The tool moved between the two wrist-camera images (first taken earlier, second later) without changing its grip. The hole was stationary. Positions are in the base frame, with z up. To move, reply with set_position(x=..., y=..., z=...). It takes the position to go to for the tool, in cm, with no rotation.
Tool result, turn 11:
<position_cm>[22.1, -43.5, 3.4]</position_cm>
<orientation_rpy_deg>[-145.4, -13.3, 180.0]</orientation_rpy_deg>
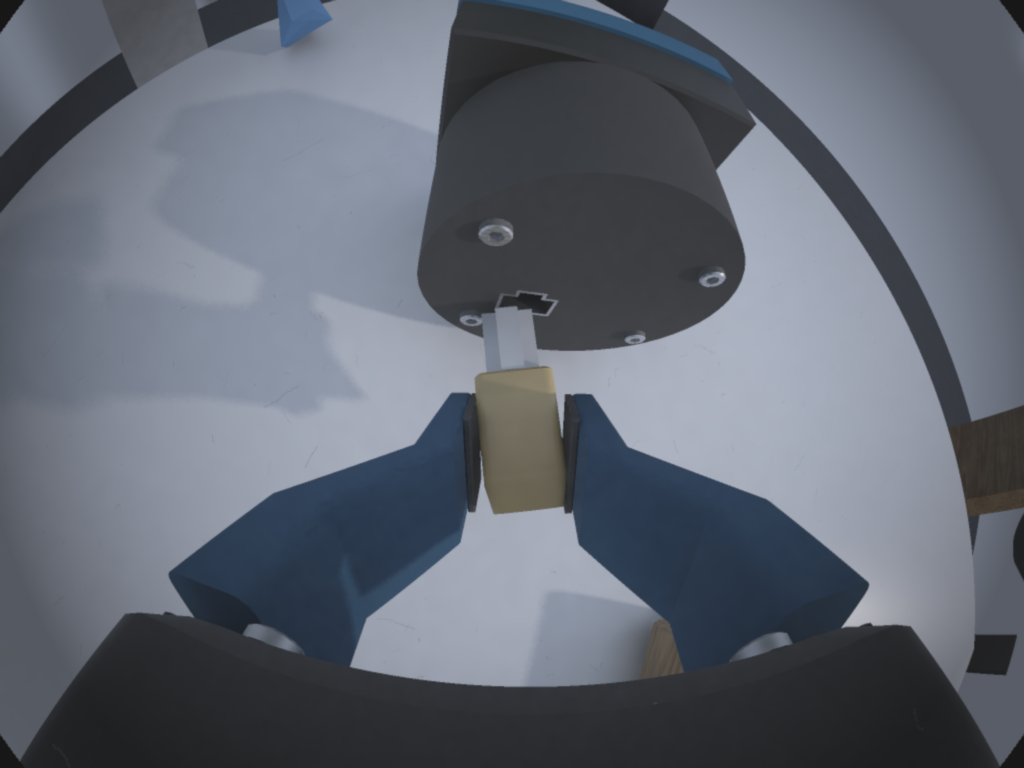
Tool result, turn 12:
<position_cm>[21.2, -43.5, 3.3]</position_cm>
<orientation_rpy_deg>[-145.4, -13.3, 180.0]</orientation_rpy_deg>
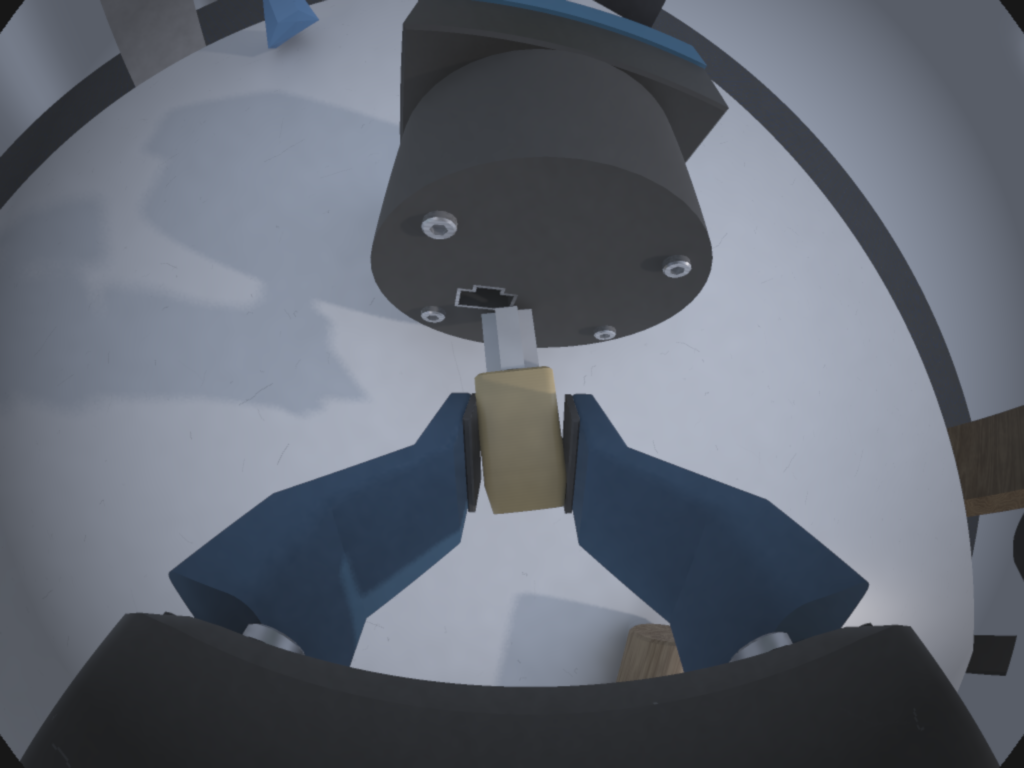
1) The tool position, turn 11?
[22.1, -43.5, 3.4]
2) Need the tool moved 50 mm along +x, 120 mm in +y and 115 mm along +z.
set_position(x=26.2, y=-31.5, z=14.8)
